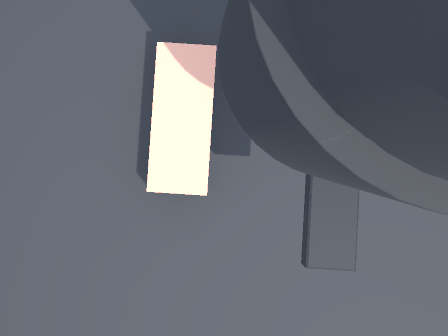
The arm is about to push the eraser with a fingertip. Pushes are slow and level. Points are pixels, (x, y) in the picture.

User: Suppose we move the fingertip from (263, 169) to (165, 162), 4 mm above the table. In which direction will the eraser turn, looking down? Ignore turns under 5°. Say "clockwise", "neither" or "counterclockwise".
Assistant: clockwise
